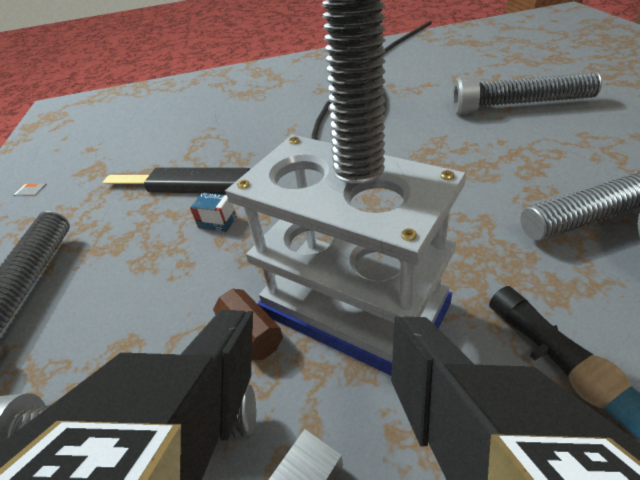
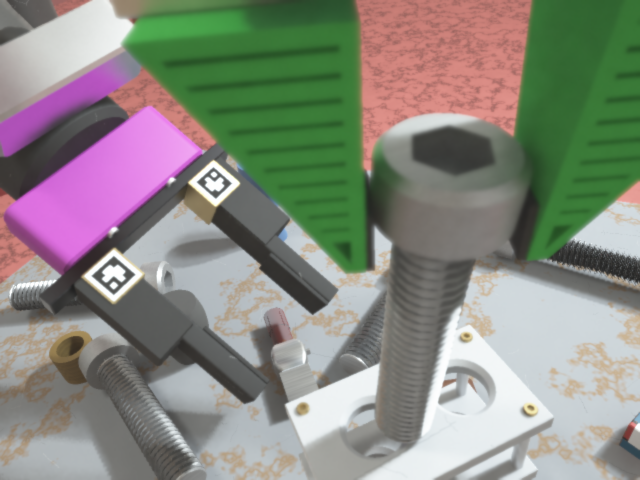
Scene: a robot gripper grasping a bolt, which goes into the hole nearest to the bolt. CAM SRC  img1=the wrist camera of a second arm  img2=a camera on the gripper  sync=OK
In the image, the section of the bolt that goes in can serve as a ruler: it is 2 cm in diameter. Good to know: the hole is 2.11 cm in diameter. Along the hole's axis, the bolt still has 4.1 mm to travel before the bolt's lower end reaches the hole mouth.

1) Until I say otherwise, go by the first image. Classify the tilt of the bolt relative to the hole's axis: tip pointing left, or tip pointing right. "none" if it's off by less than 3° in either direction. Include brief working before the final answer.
Tip at (358, 172)
50 mm back along its center line: (354, 30)
If it were straight, that would be at (350, 35)
The difference has a component of 3.2 px right
At about 3.24 px/mm, that's 3.2 / 3.24 = 1.0 mm
Its back end leans asin(1.0 / 50) = 1° that way, so its tip points left
=> none
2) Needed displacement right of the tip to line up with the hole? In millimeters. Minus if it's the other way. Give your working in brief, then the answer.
Tip at (358, 172), hole at (376, 191)
Gap along the axis ≈ 4.1 mm
Pushed straight in, it lands at (359, 181)
Its miss has a component of 17.0 px left
Scale that way ≈ 2.62 px/mm
Offset = 17.0 / 2.62 = 6.5 mm
=> 6.5
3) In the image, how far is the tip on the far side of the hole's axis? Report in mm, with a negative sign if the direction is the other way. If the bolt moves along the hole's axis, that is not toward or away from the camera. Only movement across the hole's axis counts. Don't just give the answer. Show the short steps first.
The first image: tip at (358, 172), hole at (376, 191)
The second image: tip at (402, 416), hole at (374, 426)
Let g be the gap along the axis, d the offset away from the first image's camera, and s the offset to the right in the first image
s ≈ -6.5 mm
In the first image it looks 7.6 mm out along the axis: 0.8 g + 0.6 d + 0.02 s = 7.6
In the second image it looks 2.6 mm out along the axis: 0.51 g - 0.53 d - 0.67 s = 2.6
Solving: g = 4.2 mm, d = 7.3 mm
=> 7.3
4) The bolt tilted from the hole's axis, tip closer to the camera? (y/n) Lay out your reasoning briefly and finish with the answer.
Tip at (358, 172)
50 mm back along its center line: (354, 30)
If it were straight, that would be at (350, 35)
The difference has a component of 6.6 px farther from the camera
At about 1.04 px/mm, that's 6.6 / 1.04 = 6.3 mm
Its back end leans asin(6.3 / 50) = 7° that way, so its tip points closer to the camera
=> Yes
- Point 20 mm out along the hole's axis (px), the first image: (375, 144)
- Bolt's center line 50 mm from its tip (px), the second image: (418, 331)
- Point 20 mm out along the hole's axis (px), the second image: (372, 392)
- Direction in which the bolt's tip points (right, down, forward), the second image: [0.02, 0.72, 0.69]
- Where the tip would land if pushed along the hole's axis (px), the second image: (402, 423)
